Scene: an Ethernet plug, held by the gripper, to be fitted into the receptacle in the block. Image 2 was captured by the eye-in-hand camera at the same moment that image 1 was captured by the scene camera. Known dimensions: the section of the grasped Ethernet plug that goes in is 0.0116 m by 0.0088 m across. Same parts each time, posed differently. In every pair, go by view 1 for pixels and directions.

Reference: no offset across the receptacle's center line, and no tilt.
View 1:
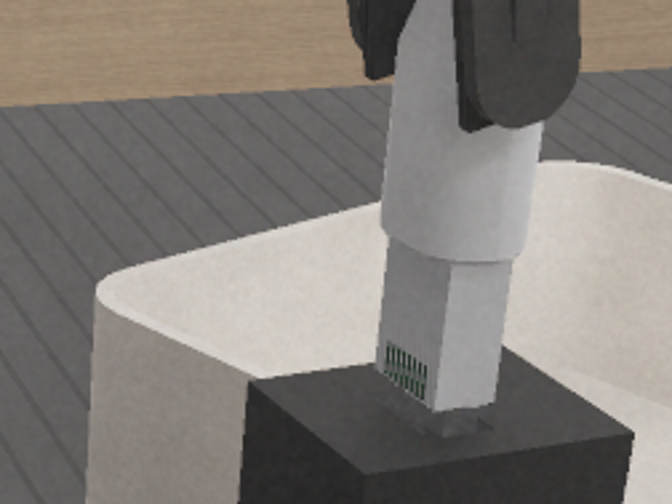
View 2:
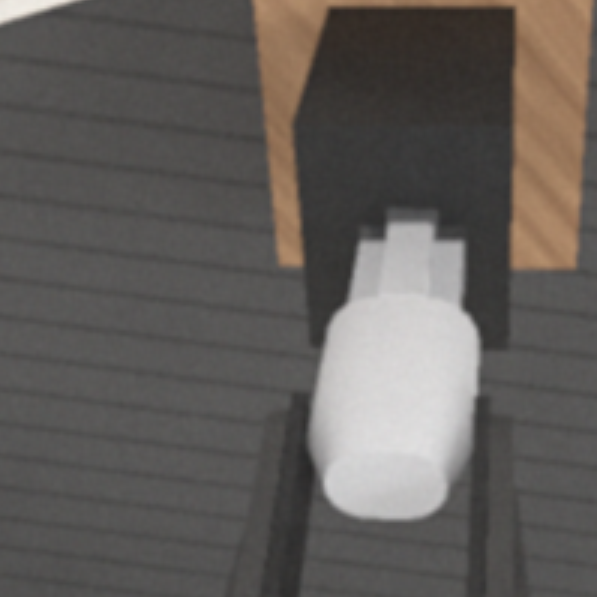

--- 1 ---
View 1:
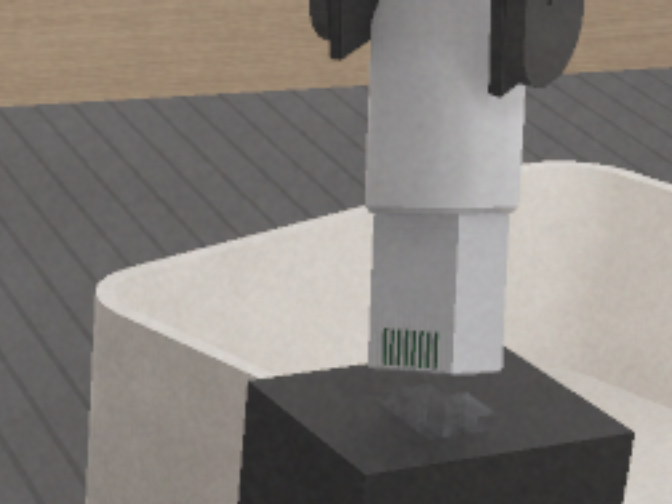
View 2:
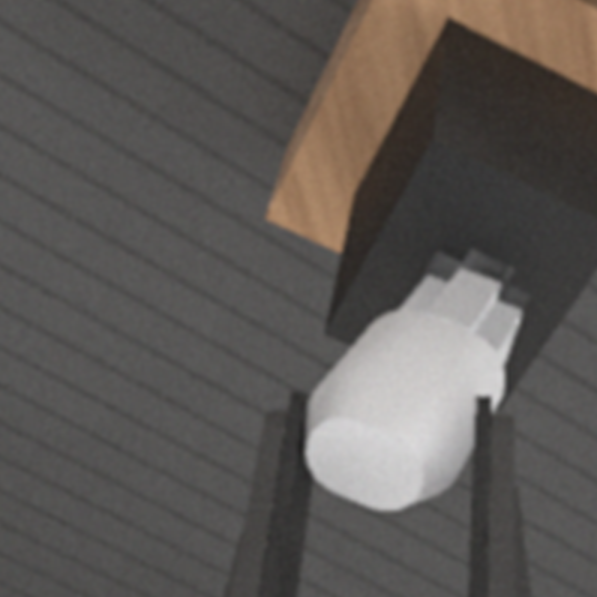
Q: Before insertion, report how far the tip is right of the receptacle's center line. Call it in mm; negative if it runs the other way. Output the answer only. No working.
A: -0.1

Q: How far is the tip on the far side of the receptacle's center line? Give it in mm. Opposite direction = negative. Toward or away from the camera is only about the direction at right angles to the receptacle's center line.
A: -0.1
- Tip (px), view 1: (433, 370)
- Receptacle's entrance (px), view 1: (430, 410)
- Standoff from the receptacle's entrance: 4.3 mm

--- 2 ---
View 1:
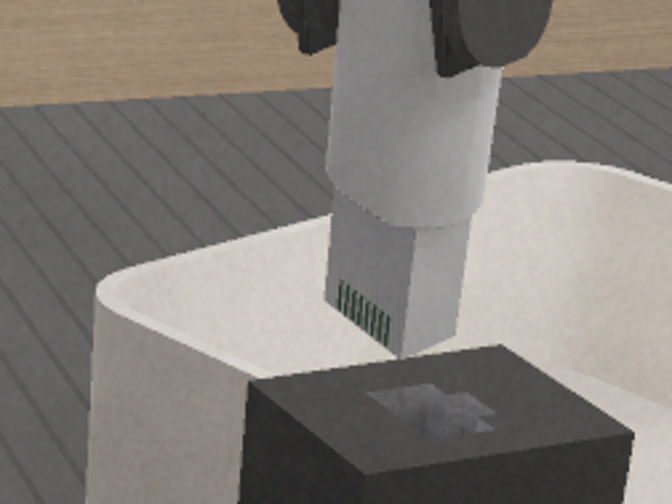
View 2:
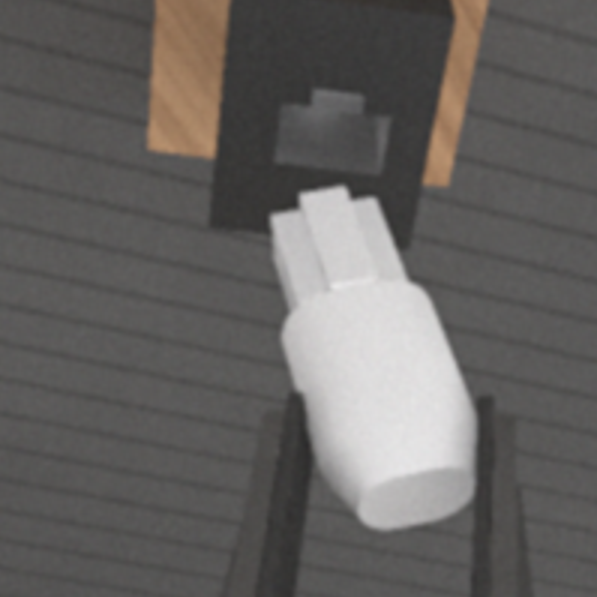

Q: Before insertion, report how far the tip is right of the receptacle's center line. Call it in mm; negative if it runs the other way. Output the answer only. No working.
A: -4.9

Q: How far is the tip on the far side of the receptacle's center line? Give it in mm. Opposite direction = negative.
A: -2.7
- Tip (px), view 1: (388, 320)
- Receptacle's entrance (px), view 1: (430, 410)
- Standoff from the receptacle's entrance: 10.0 mm
